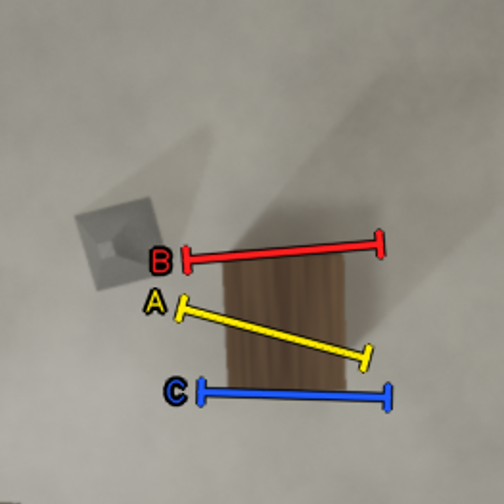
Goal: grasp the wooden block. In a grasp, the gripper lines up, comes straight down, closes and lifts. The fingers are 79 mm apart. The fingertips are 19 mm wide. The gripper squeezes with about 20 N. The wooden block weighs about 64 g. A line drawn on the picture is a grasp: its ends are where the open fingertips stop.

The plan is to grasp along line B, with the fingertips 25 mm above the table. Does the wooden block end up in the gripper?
Yes
